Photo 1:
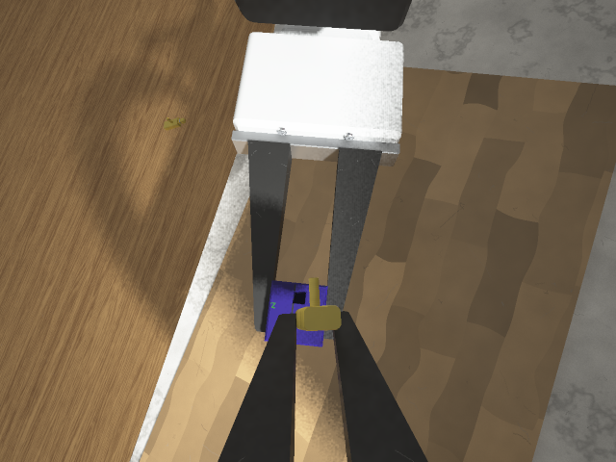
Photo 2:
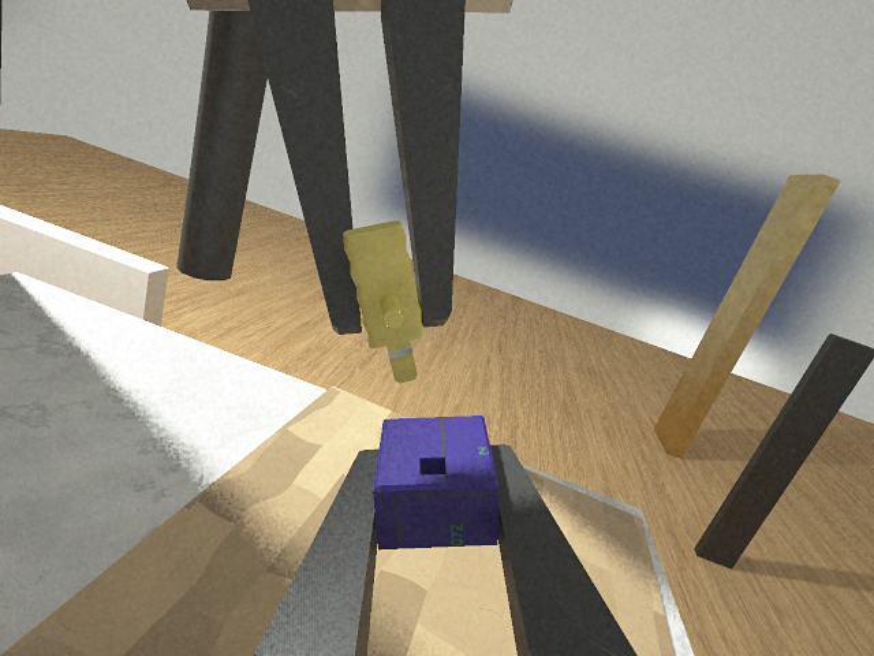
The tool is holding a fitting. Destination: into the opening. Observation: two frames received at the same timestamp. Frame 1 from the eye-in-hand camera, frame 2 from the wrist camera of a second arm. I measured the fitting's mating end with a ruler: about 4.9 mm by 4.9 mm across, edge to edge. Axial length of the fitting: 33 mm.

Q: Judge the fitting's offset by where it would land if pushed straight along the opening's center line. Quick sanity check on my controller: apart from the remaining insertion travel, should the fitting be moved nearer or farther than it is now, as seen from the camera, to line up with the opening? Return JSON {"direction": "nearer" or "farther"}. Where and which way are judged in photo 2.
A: {"direction": "nearer"}
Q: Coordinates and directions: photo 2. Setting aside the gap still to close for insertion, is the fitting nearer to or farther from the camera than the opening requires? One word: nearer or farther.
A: farther
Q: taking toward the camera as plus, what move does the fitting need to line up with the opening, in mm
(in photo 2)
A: +9 mm
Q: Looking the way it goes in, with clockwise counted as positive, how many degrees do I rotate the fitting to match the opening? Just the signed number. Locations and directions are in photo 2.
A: +8
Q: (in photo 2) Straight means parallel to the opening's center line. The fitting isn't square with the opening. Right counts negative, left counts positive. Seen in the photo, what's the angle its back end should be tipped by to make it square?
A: -8°
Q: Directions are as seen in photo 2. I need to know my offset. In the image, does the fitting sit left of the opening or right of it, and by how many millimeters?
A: Left of it, 5 mm
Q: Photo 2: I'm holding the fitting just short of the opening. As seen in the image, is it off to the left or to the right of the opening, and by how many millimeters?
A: To the left, 5 mm
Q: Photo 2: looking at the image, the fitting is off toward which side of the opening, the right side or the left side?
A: the left side
